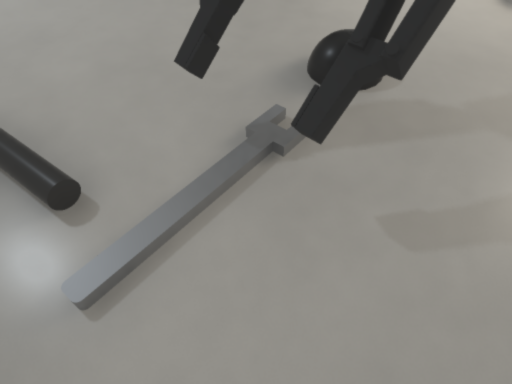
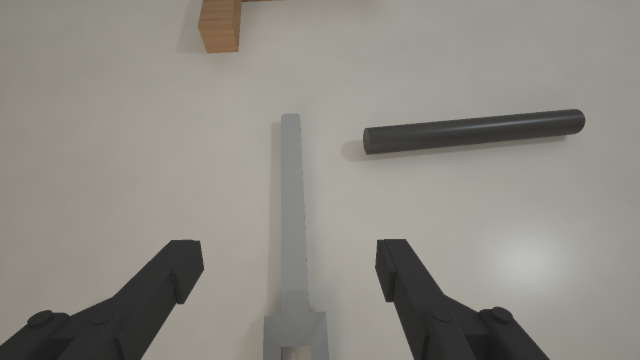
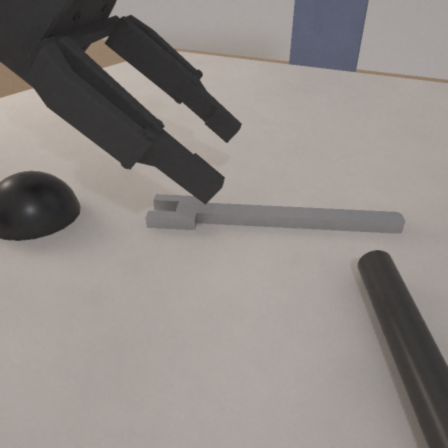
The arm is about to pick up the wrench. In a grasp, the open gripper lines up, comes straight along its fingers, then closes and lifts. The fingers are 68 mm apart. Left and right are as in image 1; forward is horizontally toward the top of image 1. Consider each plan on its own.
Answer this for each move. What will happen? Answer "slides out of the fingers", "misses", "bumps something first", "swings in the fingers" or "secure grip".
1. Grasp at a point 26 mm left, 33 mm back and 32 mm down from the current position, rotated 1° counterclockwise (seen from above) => secure grip
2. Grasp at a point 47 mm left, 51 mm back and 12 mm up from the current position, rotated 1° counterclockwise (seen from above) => misses
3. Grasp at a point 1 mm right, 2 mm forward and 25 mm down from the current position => misses
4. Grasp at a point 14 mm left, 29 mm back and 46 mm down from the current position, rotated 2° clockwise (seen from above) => bumps something first
